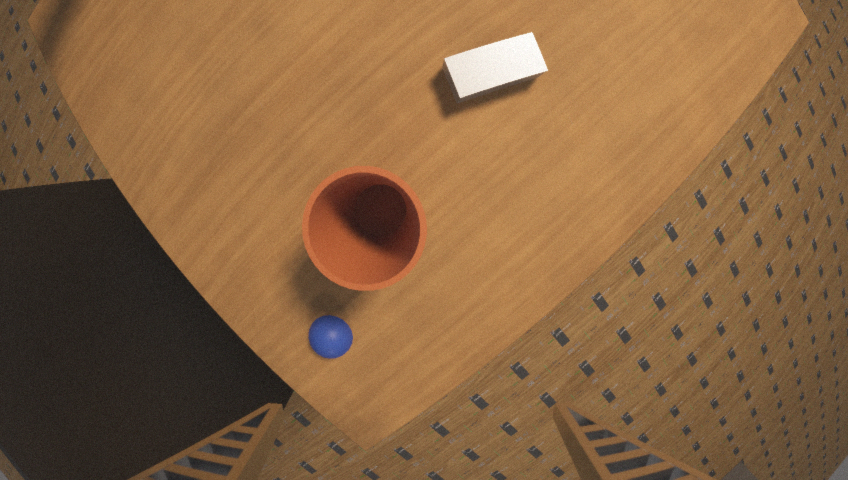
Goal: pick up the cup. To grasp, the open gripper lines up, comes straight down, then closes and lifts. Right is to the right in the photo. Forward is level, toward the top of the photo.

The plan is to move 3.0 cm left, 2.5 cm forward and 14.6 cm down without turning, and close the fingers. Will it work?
Yes.

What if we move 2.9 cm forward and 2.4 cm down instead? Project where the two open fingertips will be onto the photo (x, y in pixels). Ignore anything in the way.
(294, 298) and (541, 297)

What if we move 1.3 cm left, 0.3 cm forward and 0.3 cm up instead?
(239, 402) and (516, 410)

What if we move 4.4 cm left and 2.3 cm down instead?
(196, 364) and (409, 378)

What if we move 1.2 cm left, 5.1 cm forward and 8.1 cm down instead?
(303, 212) and (481, 211)

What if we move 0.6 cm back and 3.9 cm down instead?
(314, 368) and (521, 367)

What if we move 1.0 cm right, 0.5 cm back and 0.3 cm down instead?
(319, 420) and (577, 413)

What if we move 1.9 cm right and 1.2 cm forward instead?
(341, 382) and (616, 371)
